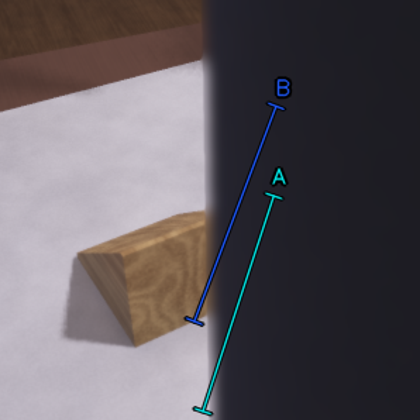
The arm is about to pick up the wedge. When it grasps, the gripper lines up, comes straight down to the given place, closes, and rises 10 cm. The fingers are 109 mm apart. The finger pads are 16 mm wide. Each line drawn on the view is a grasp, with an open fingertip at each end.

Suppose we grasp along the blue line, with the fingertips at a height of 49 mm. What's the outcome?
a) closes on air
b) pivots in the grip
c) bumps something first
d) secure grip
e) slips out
a
